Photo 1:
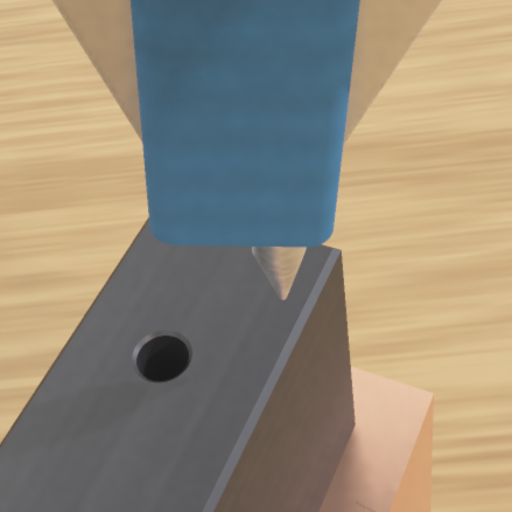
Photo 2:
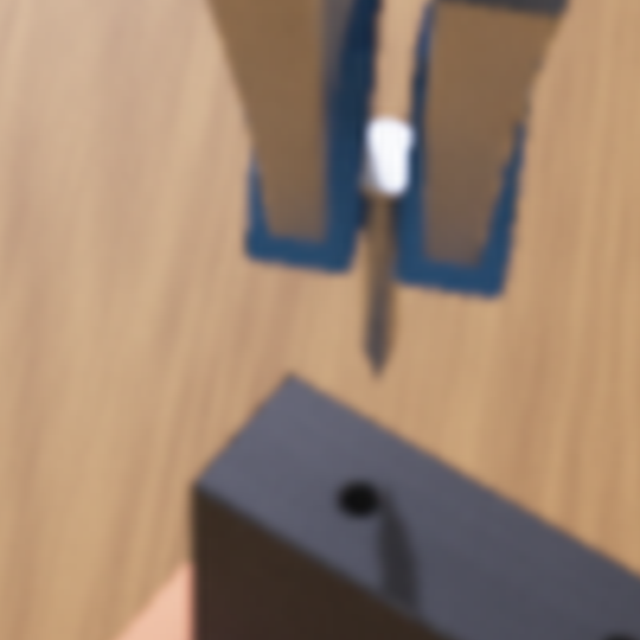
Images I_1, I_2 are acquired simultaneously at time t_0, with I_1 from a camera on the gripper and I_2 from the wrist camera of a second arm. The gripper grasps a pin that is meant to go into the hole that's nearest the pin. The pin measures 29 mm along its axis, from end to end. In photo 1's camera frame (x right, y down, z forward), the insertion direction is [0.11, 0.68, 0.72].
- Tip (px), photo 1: (283, 296)
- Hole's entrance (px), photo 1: (162, 355)
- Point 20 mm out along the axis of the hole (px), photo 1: (100, 162)
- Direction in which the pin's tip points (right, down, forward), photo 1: [0.07, 0.70, 0.71]
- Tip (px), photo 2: (377, 378)
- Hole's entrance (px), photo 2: (359, 498)
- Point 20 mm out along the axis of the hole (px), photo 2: (367, 362)
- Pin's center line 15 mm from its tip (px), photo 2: (381, 267)
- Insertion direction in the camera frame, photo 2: [-0.04, 0.68, 0.73]
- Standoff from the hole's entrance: 5.9 mm
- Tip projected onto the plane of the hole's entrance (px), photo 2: (375, 417)
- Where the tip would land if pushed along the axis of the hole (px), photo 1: (290, 346)
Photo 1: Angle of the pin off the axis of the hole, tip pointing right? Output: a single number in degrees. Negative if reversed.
-3
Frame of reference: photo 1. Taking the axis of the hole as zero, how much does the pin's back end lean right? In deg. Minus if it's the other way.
3
